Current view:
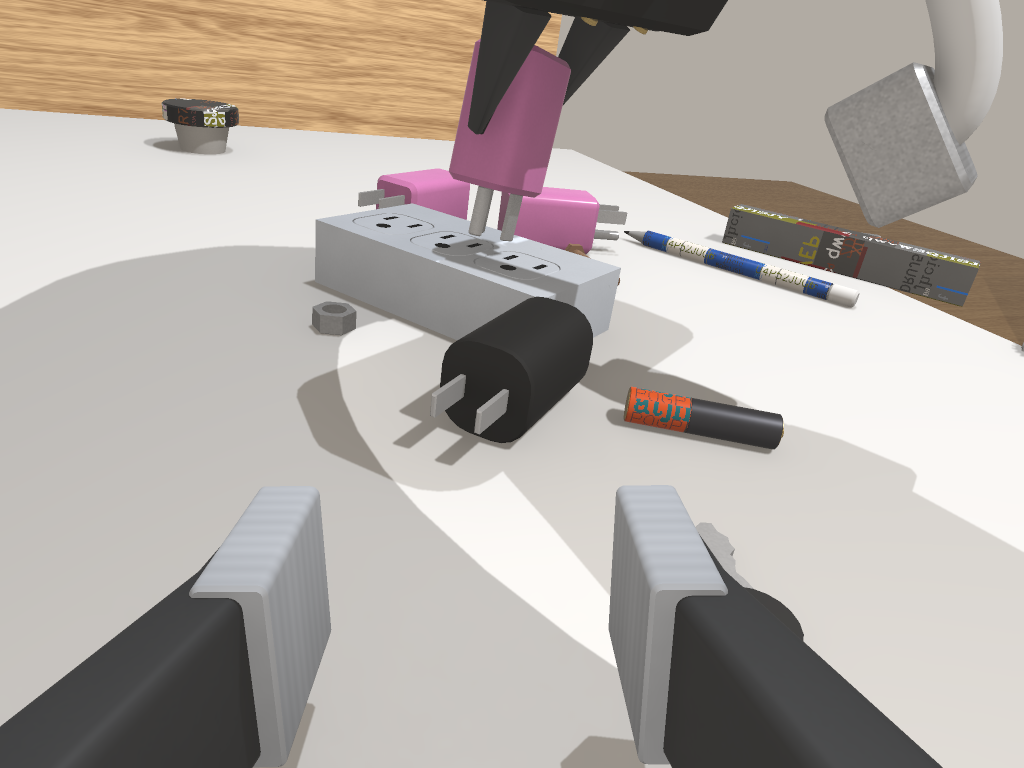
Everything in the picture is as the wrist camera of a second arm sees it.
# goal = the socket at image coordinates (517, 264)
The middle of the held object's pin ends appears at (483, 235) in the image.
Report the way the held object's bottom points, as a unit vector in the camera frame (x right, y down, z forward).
[-0.23, 0.93, 0.28]
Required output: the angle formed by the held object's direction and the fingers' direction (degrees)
27 degrees
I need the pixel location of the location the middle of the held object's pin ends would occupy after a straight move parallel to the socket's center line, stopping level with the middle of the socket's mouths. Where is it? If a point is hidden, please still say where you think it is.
(481, 254)
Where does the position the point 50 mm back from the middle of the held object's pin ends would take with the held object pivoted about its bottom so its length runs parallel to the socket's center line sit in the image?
(501, 86)
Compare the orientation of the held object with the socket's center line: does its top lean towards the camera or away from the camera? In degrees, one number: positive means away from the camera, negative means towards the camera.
10
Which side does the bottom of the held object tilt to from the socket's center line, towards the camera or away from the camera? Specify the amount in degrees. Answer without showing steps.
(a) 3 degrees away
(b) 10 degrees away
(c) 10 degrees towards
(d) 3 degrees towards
c
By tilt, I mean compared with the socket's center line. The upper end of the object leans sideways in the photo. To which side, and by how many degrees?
Right, 6°
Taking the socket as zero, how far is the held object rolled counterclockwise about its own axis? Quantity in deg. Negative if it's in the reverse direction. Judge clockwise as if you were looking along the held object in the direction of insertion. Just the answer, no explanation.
0
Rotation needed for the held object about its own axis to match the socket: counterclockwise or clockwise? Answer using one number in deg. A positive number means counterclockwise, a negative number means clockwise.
0
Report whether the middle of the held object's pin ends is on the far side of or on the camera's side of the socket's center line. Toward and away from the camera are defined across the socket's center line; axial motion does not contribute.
Far side
